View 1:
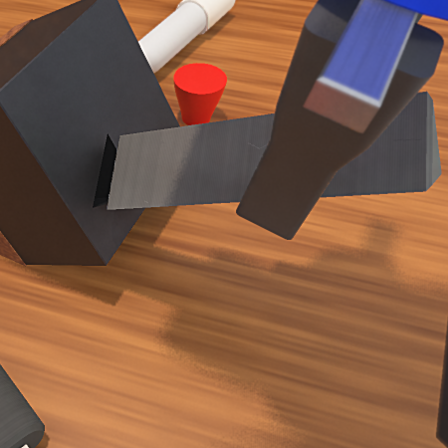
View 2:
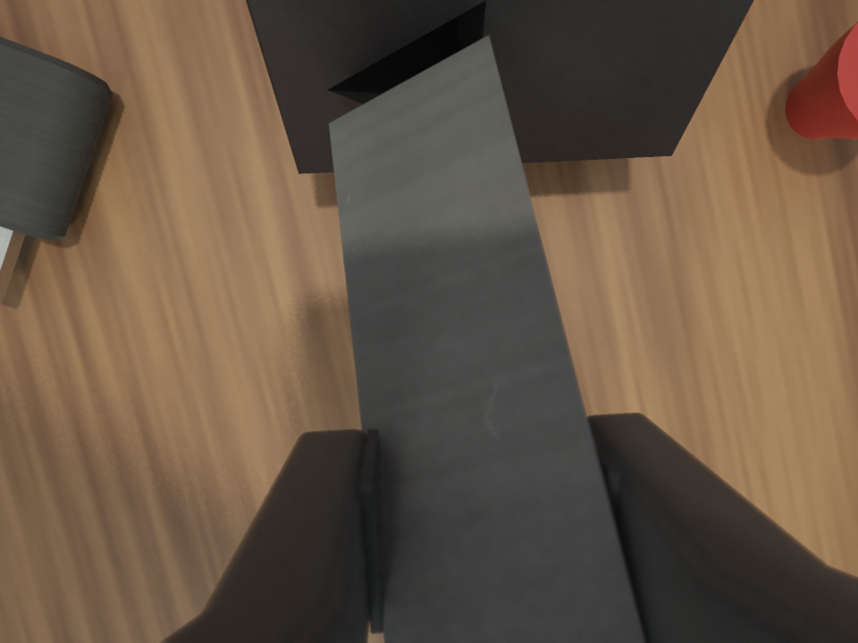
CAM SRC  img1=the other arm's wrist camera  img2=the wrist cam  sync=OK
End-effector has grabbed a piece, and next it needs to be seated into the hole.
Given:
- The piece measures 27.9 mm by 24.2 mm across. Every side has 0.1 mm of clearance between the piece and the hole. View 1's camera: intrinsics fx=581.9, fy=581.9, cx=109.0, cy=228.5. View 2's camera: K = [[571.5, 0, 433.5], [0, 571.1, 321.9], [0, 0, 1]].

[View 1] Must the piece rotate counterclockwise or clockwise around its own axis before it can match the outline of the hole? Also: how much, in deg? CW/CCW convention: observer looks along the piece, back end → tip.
counterclockwise, 1 deg
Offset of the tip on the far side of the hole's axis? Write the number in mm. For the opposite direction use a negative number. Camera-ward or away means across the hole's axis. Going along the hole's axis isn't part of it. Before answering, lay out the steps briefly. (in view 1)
View 1: tip at [123, 181], hole at [114, 178]
View 2: tip at [428, 107], hole at [428, 85]
Let g be the gap along the axis, d the offset away from view 1's camera, and s the offset downward in view 1
s ≈ 1.3 mm
In view 1 it looks 2.9 mm out along the axis: 0.75 g + 0.66 d = 2.9
In view 2 it looks -0.3 mm across the axis (right is positive): 0.79 d - 0.62 s = -0.3
Solving: g = 3.3 mm, d = 0.6 mm
Answer: 0.6
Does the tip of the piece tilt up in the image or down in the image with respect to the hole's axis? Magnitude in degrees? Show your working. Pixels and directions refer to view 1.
Tip at [123, 181]
50 mm back along its center line: [258, 169]
If it were straight, that would be at [249, 166]
The difference has a component of 3.2 px down in the image
At about 3.3 px/mm, that's 3.2 / 3.3 = 1.0 mm
Its back end leans asin(1.0 / 50) = 1° that way, so its tip points up in the image
Answer: up, 1 deg
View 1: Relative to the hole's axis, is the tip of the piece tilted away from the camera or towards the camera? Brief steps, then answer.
If it were straight, the piece would be seen about 50° from end-on
It's seen about 57° from end-on
Its back end leans 57 - 50 = 7° away from the camera, so its tip points towards the camera
Answer: towards
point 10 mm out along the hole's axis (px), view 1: [136, 175]
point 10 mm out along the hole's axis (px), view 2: [432, 131]
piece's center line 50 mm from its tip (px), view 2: [486, 409]
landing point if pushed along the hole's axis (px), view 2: [427, 92]
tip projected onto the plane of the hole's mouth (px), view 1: [116, 181]
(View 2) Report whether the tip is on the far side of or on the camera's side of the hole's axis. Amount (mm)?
far side, 1.4 mm
